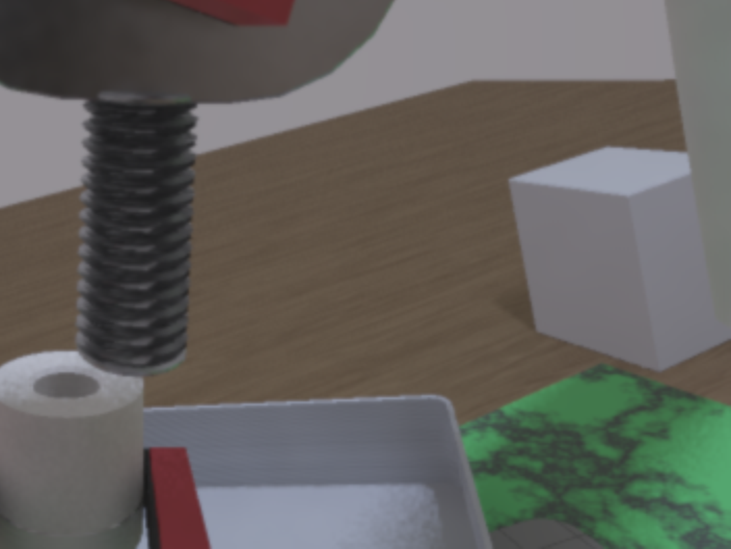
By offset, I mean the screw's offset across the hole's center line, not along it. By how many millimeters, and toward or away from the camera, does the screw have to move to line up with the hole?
60.8 mm away from the camera.
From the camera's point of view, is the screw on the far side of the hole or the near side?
The near side
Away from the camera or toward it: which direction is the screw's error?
Toward the camera.
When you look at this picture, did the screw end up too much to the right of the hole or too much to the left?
right
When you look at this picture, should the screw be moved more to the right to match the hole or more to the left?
left
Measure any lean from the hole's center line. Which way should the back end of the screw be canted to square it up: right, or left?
It should be canted left.
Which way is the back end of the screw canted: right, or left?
It's canted right.
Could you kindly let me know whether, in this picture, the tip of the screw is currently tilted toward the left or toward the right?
The tip is tilted toward the left.
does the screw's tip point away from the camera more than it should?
yes
